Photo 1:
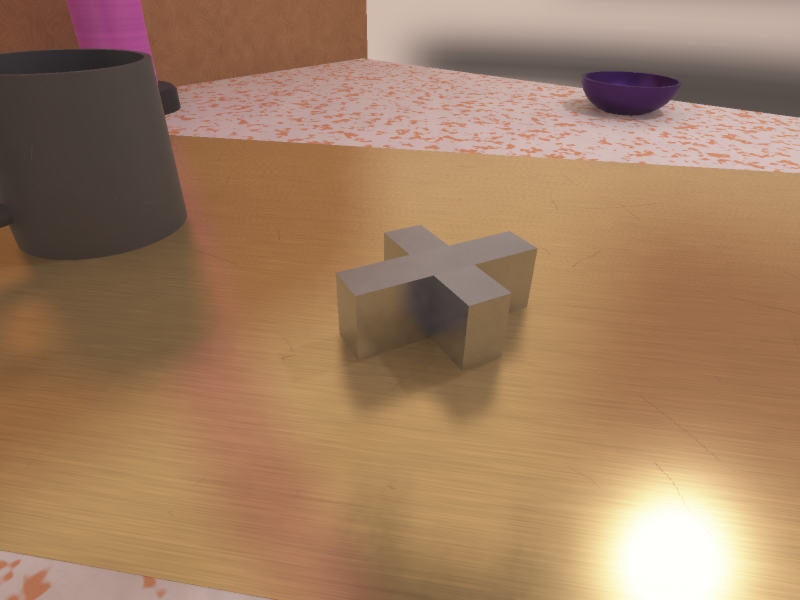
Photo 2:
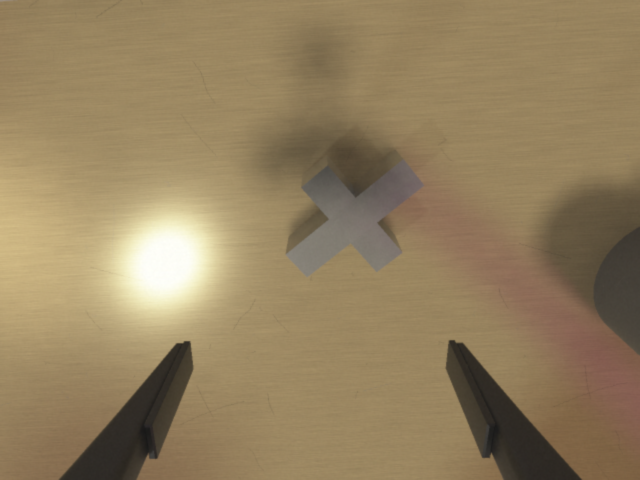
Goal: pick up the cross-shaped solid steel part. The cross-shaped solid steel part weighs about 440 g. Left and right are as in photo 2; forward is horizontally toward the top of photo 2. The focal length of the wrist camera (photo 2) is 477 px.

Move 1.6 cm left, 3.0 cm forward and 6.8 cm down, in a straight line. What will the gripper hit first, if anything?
Nothing
